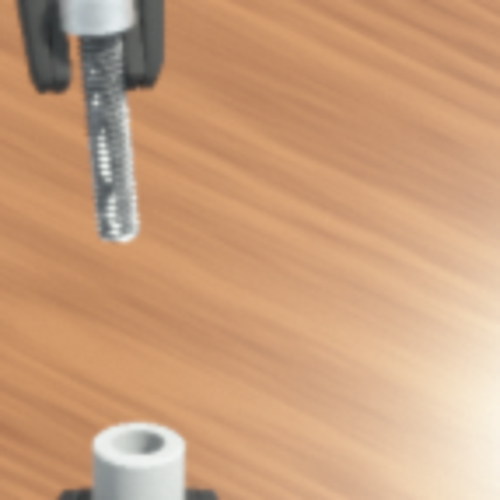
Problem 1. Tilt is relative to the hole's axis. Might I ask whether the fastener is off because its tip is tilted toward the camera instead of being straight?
No
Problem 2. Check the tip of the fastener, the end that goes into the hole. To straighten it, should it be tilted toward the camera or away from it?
Toward the camera
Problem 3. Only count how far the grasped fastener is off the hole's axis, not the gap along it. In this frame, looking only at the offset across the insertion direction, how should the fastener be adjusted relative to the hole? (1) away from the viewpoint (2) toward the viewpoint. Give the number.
2
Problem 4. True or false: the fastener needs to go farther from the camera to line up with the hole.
False
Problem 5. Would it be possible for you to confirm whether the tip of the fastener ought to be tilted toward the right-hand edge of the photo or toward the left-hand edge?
It ought to be tilted toward the left-hand edge.
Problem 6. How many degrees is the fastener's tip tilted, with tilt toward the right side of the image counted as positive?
5°
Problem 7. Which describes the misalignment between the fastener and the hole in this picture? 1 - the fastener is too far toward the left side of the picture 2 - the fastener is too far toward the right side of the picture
1
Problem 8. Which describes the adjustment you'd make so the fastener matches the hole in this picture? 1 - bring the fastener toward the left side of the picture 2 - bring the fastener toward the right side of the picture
2
